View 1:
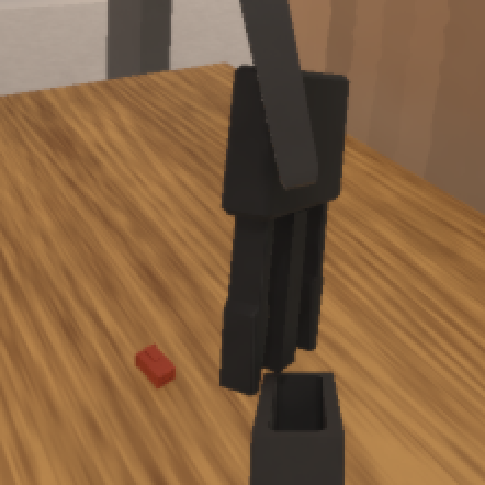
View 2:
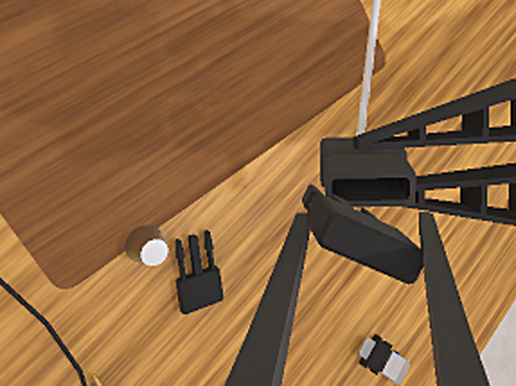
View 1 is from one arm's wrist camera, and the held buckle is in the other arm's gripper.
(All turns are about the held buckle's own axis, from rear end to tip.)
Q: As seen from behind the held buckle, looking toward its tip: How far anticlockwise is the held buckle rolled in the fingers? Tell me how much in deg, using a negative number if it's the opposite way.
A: -27
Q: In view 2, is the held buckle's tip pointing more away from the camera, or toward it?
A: away
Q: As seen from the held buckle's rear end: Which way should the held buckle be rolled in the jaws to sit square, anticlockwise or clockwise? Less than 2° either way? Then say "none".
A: anticlockwise
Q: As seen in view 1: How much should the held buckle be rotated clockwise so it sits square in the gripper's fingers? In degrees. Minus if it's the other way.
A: -27
